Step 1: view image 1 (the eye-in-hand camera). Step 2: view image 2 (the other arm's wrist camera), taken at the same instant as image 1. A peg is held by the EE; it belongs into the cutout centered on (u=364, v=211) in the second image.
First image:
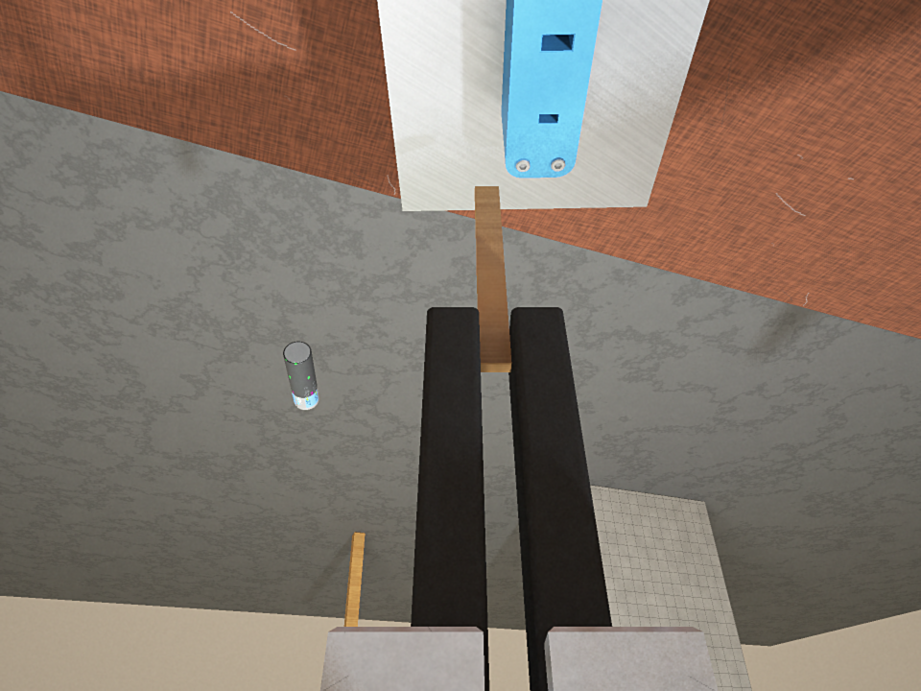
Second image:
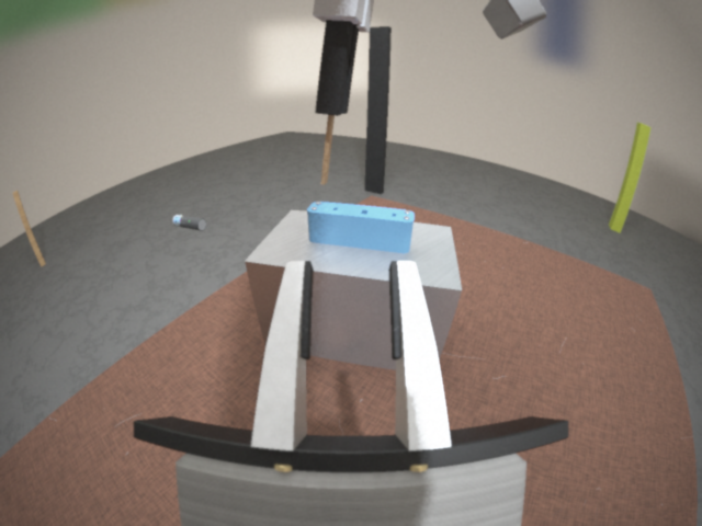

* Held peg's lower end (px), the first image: [486, 190]
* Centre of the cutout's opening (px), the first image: [557, 43]
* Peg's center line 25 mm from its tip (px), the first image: [489, 243]
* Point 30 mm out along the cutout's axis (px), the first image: [570, 111]
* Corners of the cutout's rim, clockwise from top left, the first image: [542, 35], [574, 34], [571, 51], [541, 51]
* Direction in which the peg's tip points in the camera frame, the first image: [0.00, -0.74, 0.67]
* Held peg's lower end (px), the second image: [324, 183]
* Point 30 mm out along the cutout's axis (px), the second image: [366, 173]
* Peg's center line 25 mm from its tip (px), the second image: [327, 154]
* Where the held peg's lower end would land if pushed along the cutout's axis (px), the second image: [324, 199]
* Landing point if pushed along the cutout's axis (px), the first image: [484, 160]
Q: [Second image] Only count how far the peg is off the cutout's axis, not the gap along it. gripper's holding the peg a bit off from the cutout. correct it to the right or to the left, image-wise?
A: to the right
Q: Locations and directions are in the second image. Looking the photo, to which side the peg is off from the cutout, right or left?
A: Left
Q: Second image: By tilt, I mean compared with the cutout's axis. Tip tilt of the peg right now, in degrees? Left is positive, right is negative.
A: +6°
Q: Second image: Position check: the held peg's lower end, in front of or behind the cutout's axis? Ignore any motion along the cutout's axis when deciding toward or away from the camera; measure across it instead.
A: Behind
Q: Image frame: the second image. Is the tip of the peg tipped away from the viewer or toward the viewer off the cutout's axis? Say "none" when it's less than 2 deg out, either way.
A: none
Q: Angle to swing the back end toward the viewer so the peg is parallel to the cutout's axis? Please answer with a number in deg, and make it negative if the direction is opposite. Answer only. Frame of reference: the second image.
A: -1
